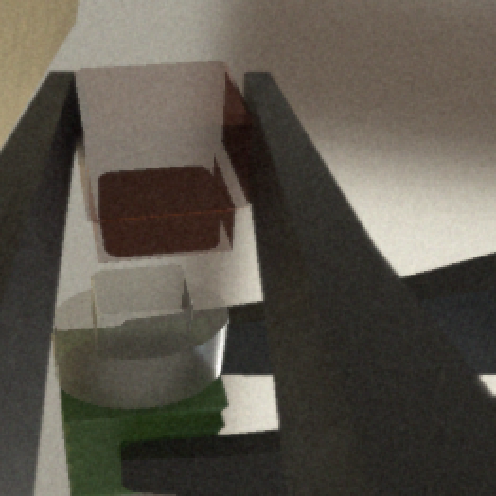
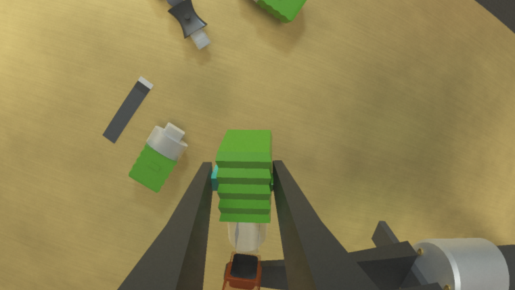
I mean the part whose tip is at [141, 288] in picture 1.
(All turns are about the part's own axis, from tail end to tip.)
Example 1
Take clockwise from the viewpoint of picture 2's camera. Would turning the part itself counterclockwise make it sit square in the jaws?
Yes
